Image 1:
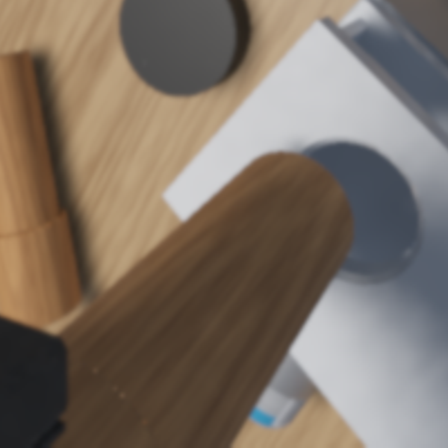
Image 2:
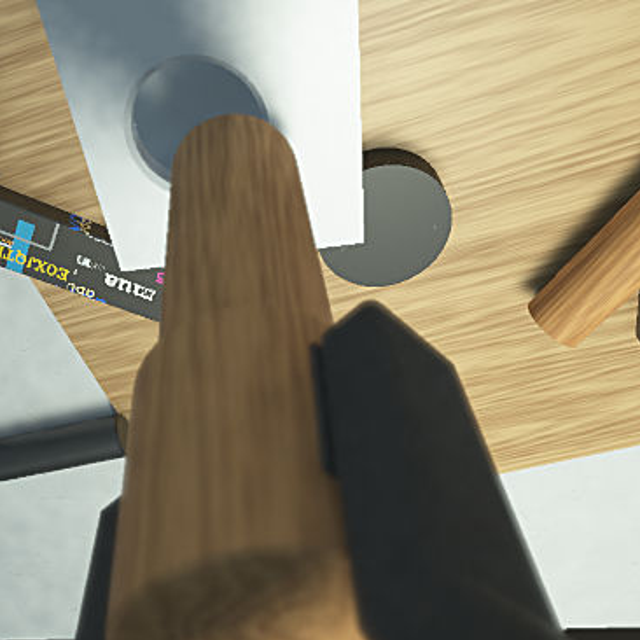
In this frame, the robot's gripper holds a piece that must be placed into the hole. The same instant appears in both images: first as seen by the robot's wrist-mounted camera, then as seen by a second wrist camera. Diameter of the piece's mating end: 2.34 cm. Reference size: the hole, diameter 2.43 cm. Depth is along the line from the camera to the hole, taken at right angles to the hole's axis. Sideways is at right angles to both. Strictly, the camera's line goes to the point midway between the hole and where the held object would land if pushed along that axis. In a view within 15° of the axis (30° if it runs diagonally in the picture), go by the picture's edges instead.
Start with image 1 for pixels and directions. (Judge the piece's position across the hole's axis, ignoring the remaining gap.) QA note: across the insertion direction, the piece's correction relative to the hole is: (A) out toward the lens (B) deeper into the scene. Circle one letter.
A

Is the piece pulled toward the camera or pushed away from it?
pushed

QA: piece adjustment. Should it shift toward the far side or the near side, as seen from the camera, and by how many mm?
Near side, 5.5 mm

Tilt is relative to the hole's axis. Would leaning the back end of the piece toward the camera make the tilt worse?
No

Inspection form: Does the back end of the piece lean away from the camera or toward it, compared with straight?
The back end leans 2° away from the camera.

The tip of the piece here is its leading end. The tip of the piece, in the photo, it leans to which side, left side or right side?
left

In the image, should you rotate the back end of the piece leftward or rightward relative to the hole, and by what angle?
Leftward, 2°

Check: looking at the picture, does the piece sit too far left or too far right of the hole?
Too far left
